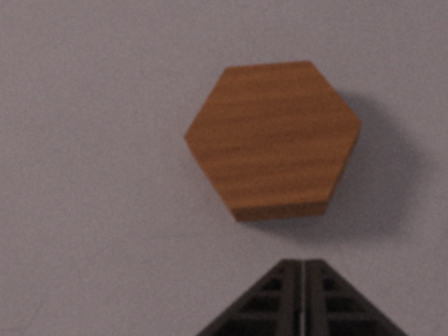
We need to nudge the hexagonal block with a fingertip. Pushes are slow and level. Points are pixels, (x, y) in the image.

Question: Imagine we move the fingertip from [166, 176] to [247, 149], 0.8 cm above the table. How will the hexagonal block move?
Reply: It slides along with almost no turn.
